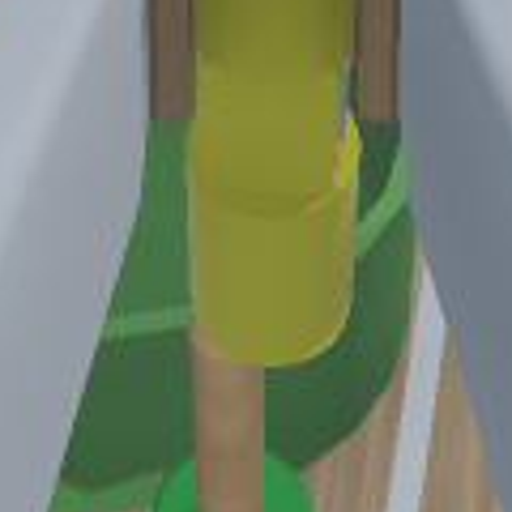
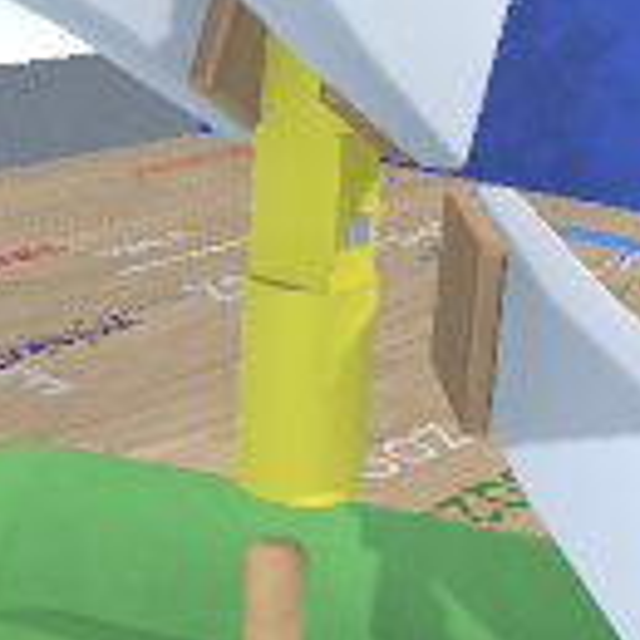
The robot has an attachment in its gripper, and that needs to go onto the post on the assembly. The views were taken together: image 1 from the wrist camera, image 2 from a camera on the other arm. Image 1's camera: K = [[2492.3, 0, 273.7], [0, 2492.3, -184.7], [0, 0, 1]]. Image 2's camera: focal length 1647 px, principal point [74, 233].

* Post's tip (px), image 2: [276, 540]
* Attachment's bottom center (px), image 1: [271, 297]
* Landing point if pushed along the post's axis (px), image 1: [271, 347]
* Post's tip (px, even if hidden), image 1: [226, 318]
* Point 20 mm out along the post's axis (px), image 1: [221, 170]
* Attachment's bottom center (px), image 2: [298, 482]
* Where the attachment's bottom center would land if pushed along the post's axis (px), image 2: [295, 559]

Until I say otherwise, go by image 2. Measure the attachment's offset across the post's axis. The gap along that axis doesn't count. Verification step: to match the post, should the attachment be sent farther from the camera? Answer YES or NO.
YES

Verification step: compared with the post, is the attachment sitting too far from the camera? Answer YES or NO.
NO
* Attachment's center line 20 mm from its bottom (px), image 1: [272, 134]
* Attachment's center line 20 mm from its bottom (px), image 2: [311, 261]

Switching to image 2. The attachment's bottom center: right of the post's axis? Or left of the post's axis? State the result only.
Right

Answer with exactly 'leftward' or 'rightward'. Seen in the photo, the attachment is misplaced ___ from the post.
rightward

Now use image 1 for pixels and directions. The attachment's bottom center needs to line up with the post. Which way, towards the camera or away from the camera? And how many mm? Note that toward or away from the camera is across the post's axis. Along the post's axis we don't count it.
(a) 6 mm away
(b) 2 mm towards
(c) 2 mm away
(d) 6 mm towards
c
